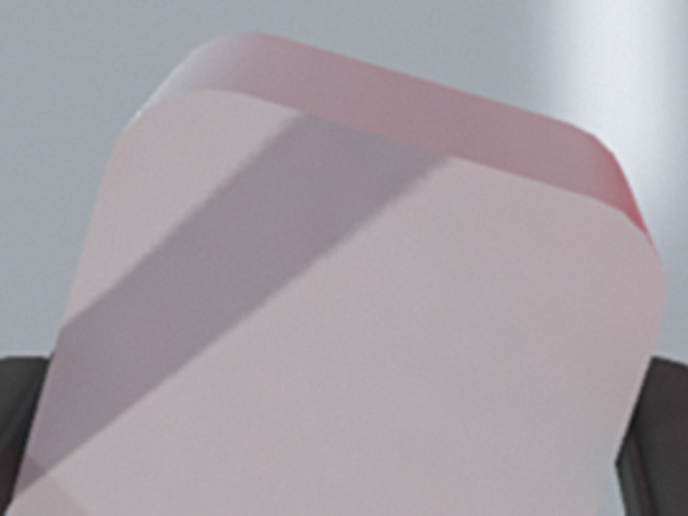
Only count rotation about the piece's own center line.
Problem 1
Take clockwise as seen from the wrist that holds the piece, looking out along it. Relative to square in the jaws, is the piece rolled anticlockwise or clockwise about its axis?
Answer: Clockwise
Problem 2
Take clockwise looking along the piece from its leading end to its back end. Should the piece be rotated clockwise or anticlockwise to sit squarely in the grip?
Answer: Clockwise
